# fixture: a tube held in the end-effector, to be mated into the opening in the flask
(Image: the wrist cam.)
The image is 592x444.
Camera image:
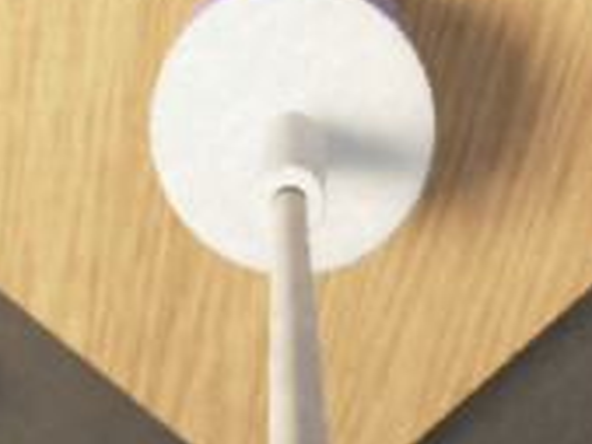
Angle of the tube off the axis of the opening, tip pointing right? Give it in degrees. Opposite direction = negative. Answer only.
-1.0

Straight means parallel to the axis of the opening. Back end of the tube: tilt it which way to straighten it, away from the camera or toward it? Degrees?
Away from the camera, 3.1°

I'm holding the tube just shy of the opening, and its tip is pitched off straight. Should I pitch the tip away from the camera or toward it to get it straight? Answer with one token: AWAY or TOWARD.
TOWARD

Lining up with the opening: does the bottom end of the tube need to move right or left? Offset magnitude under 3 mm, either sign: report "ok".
ok

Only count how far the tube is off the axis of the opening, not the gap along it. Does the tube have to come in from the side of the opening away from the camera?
No

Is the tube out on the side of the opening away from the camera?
No

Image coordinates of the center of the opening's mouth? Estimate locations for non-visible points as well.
(290, 204)

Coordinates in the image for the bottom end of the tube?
(290, 208)

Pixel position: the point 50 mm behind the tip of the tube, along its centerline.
(295, 354)

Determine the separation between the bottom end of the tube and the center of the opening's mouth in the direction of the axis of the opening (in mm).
8.4 mm

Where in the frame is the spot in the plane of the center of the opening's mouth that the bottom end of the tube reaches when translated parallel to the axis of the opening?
(290, 188)
